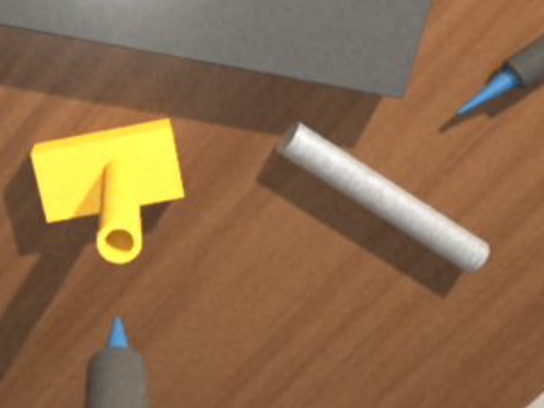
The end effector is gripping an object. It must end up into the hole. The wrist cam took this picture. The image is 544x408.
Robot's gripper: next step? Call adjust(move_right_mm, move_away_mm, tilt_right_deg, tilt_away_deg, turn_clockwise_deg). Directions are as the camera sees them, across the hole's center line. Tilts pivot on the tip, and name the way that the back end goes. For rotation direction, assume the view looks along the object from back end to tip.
adjust(0.5, -1.3, 0, 0, 0)
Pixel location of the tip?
(116, 320)
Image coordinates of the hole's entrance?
(119, 242)
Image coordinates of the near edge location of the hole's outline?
(119, 228)
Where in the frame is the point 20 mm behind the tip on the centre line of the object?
(116, 369)
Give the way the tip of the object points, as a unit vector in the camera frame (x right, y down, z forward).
[0.01, -0.30, 0.96]
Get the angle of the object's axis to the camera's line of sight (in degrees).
28
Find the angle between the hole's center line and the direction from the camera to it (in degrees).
22
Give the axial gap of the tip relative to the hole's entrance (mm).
41.4
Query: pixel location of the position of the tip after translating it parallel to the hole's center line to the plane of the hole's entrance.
(117, 246)
